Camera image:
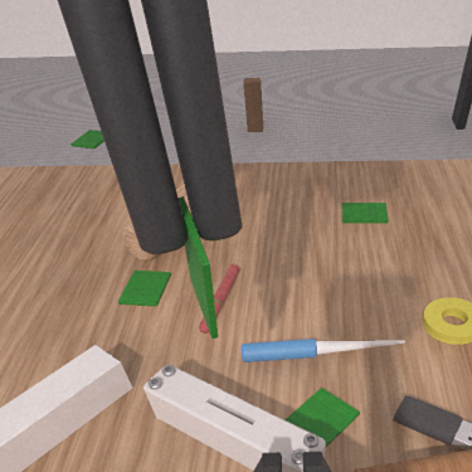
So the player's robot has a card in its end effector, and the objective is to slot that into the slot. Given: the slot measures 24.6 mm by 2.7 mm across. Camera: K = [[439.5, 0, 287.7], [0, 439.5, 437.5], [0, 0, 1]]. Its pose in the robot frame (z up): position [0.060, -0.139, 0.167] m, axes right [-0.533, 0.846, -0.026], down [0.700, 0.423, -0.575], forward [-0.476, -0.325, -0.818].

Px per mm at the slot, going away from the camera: 1.8
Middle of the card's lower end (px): x=204, y=309
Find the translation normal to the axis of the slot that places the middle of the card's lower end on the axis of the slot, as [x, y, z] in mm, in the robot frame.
[-1.4, 0.5, 0.0]
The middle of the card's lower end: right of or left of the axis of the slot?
Left
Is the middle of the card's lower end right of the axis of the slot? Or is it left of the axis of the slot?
Left
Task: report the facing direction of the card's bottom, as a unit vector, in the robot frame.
[-0.14, -0.21, -0.97]
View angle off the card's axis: 38°
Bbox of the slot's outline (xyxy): [205, 397, 255, 425]
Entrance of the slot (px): x=230, y=411
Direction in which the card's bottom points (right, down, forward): [-0.08, 0.37, 0.93]
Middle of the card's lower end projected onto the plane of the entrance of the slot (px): x=227, y=412
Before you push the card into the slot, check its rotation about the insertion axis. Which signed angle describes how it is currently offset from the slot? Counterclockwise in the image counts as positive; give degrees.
-37°
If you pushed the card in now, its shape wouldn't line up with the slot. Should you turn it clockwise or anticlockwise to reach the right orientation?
Turn it anticlockwise.
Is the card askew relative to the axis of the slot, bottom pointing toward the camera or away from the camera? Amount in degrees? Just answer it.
Away, 14°
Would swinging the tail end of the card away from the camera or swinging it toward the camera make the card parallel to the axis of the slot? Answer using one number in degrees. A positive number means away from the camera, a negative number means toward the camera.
14
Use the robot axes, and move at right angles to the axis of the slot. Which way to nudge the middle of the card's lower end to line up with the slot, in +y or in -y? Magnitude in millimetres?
+y, 0.5 mm
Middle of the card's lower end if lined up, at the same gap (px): x=208, y=307
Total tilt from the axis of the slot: 15°
